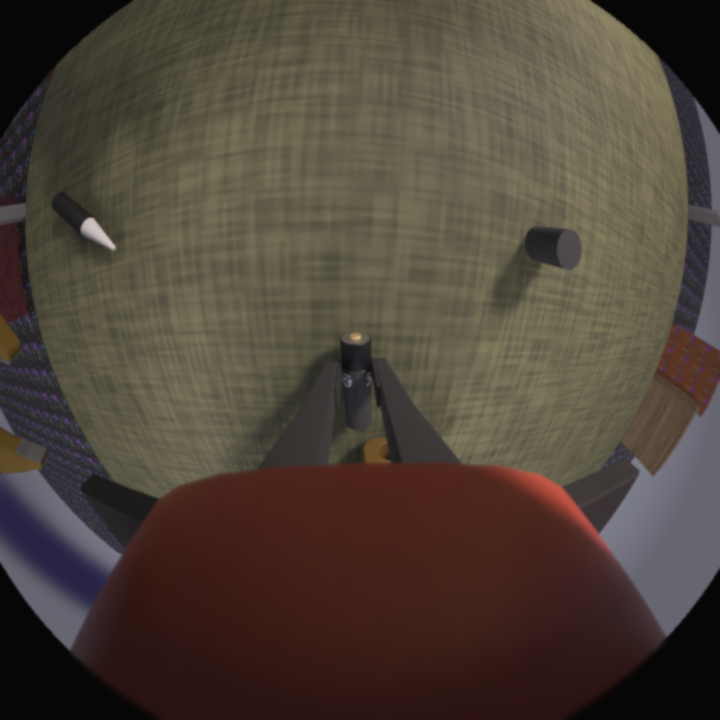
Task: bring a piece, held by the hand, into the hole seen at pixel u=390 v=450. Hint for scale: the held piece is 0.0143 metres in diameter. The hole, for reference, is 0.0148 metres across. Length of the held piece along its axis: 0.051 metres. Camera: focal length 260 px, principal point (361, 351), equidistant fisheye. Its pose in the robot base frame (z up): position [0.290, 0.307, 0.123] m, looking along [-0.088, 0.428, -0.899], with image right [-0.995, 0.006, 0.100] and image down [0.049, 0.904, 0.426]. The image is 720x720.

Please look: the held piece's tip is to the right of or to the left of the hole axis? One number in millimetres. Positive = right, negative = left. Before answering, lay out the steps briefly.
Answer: Leading end at (358, 422), hole at (390, 450)
Gap along the axis ≈ 24.9 mm
Pushed straight in, it lands at (359, 452)
Its miss has a component of 30.7 px left
Scale that way ≈ 1.65 px/mm
Offset = 30.7 / 1.65 = 18.6 mm
So: -18.6
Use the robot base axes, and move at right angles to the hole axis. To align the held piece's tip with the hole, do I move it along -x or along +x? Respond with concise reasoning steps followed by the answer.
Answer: Move right ≈ 18.7 mm, along [-0.99, 0.00, 0.17]
Move to the far side ≈ 2.5 mm, along [-0.17, 0.00, -0.99]
x: 18.7 × -0.99 + 2.5 × -0.17 = -18.9 mm
So: -x
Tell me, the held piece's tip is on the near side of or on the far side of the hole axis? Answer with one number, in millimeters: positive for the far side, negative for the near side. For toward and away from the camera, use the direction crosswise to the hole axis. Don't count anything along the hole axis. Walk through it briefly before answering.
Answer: Leading end at (358, 422), hole at (390, 450)
Gap along the axis ≈ 24.9 mm
Pushed straight in, it lands at (359, 452)
Its miss has a component of 3.0 px to the near side
Scale that way ≈ 1.18 px/mm
Offset = 3.0 / 1.18 = 2.5 mm
So: -2.5
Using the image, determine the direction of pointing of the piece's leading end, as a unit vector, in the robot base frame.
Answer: [-0.02, 1.00, -0.02]
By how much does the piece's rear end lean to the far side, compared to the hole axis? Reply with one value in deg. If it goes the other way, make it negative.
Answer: -1
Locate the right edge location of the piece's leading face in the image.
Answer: (371, 422)
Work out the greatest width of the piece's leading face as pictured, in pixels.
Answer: 26
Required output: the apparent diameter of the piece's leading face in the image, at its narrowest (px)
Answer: 17
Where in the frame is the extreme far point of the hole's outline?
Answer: (390, 442)
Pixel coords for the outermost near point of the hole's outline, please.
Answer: (390, 459)
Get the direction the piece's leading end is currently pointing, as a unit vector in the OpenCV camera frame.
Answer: [0.02, 0.90, 0.44]
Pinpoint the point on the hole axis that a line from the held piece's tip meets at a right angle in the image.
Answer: (392, 420)
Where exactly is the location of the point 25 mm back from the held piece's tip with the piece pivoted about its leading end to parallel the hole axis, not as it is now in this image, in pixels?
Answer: (358, 383)
